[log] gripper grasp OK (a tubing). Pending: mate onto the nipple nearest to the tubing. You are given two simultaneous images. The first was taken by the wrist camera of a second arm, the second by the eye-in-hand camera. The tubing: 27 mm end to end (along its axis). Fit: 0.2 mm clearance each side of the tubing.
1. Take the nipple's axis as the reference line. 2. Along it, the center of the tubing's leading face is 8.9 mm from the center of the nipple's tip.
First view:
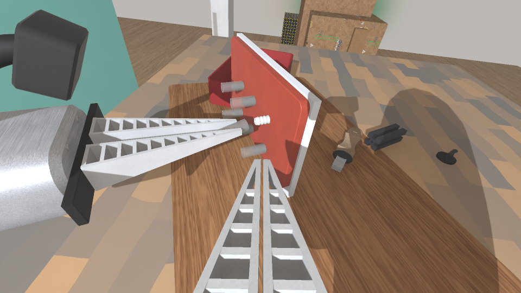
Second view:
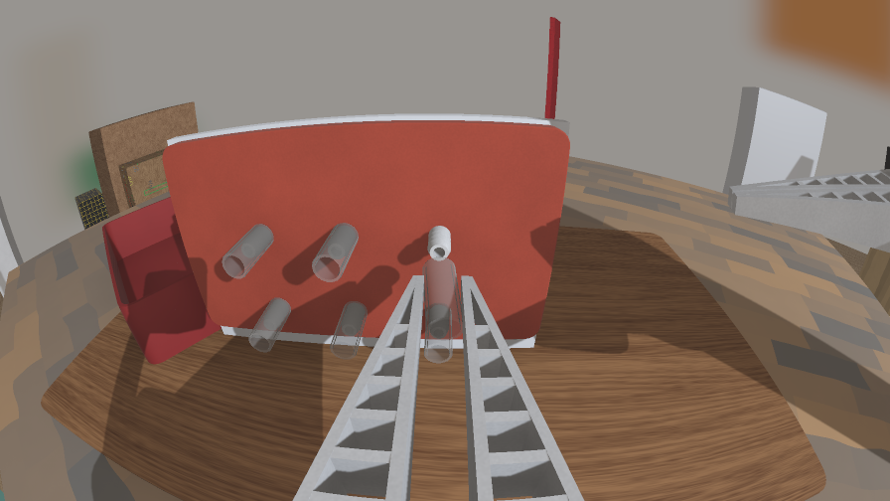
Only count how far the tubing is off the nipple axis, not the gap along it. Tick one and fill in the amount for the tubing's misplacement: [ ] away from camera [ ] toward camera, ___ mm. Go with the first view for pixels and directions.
Away from camera, 0.9 mm
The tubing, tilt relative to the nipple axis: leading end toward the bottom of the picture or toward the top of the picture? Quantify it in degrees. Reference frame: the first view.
Up, 12°
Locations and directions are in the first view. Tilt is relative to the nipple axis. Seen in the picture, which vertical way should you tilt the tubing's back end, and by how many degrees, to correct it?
Up, 12°
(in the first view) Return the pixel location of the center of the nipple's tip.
(255,121)
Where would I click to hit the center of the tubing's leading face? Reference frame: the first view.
(246,124)
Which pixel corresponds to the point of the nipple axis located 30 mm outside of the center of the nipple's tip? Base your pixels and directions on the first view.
(225,126)
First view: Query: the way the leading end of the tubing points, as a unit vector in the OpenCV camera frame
[0.88, -0.40, 0.27]
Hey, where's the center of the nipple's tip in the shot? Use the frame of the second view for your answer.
(439,252)
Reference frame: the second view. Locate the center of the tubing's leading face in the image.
(438,268)
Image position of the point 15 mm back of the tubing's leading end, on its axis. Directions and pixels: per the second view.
(442,300)
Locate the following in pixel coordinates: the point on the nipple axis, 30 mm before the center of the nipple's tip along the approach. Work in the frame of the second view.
(437,301)
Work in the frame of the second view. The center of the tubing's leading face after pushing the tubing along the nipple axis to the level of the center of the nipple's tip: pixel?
(439,256)
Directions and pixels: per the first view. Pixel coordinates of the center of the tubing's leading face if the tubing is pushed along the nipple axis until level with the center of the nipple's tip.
(255,122)
